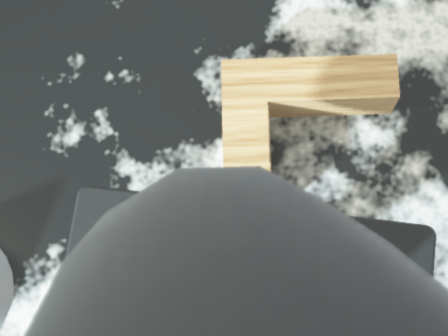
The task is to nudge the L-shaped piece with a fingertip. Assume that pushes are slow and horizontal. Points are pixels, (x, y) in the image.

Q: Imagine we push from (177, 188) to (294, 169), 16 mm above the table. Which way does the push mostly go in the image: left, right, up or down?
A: right

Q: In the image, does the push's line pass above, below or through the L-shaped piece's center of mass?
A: Below it

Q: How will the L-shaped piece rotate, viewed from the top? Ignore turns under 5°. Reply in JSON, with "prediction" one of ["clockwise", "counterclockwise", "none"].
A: {"prediction": "counterclockwise"}
